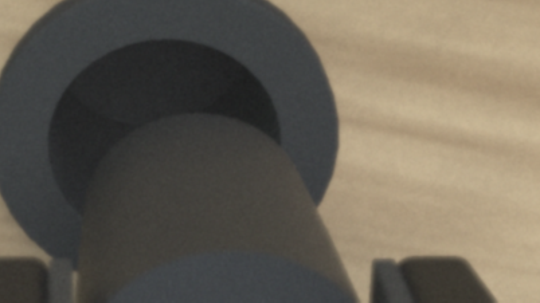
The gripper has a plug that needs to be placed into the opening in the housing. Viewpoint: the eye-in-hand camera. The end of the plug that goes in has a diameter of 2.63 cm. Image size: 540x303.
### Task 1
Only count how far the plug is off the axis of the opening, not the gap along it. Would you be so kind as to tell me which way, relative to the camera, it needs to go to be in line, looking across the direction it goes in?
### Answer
Toward the camera
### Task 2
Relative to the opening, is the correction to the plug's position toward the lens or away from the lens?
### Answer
Toward the lens
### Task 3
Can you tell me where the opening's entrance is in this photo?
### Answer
(164, 144)
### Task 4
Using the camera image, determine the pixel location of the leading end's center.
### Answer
(194, 212)
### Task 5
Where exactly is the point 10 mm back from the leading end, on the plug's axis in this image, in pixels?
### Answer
(203, 263)
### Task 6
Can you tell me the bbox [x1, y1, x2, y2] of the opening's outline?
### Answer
[47, 39, 279, 244]
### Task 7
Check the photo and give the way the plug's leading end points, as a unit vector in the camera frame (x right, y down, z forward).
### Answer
[0.01, -0.33, 0.94]
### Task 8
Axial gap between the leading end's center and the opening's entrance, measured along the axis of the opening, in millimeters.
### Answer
11.3 mm
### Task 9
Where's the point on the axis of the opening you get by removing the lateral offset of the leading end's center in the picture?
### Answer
(171, 195)
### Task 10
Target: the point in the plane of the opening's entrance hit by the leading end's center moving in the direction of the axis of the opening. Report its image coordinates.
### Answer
(185, 160)
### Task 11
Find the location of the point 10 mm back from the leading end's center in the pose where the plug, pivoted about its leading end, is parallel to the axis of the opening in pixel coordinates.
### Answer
(203, 264)
